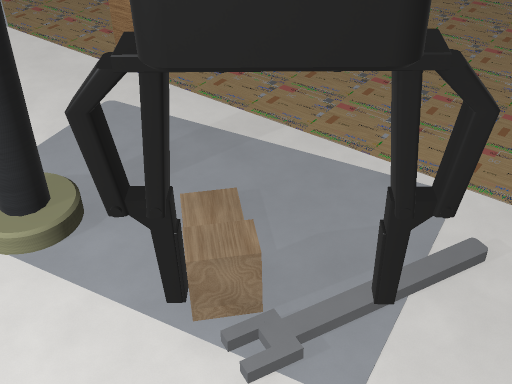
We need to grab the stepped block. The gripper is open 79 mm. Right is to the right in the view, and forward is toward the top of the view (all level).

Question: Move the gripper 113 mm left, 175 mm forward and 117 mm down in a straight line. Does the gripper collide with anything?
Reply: Yes.
